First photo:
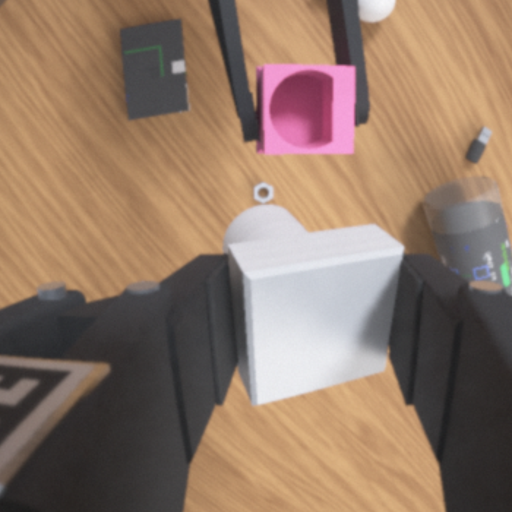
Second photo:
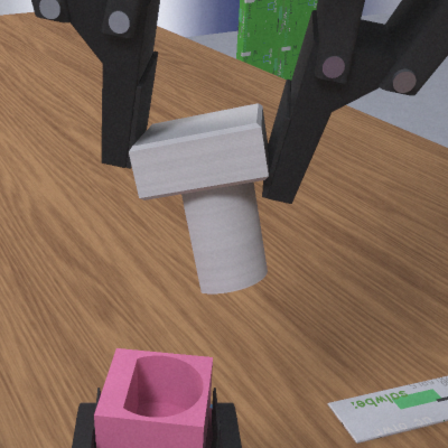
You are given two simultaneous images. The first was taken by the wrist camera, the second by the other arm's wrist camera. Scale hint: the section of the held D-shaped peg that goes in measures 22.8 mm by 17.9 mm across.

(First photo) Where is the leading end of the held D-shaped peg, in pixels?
(263, 243)

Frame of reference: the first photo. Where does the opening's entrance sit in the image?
(309, 109)

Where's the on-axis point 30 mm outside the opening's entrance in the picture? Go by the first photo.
(331, 108)

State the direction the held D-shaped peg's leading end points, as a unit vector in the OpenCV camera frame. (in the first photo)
[-0.39, -0.48, 0.78]

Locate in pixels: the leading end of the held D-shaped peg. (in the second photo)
(227, 276)

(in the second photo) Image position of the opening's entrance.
(156, 384)

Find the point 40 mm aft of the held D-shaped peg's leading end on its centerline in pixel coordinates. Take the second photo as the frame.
(201, 135)

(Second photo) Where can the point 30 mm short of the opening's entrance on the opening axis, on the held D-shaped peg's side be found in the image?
(156, 282)

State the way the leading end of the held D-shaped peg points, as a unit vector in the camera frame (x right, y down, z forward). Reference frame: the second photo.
[0.21, 0.90, 0.39]

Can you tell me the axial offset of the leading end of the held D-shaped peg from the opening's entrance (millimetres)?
10.7 mm

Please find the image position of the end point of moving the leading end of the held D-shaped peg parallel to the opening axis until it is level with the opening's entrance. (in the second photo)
(224, 307)

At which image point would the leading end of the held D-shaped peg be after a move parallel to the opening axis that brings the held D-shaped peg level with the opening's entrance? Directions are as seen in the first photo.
(261, 233)

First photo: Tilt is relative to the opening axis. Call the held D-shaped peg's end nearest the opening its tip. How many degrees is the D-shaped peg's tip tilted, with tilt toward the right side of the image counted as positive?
-13°

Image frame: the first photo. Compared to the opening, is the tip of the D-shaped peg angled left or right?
Left.

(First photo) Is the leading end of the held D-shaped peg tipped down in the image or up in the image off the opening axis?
Up

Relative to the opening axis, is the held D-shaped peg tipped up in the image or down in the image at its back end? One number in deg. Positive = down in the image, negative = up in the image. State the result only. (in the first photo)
8

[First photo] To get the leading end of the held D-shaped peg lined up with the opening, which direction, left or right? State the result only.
Right

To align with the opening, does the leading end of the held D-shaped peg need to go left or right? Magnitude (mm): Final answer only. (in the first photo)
Right, 14.8 mm

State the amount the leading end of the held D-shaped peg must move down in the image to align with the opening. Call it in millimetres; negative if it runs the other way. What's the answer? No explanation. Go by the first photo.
-36.2

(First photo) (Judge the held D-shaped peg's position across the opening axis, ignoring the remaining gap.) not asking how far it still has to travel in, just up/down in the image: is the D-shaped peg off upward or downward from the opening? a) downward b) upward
a

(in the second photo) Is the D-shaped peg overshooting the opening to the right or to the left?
right

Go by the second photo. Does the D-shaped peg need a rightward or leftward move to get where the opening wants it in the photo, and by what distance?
Leftward, 17.5 mm
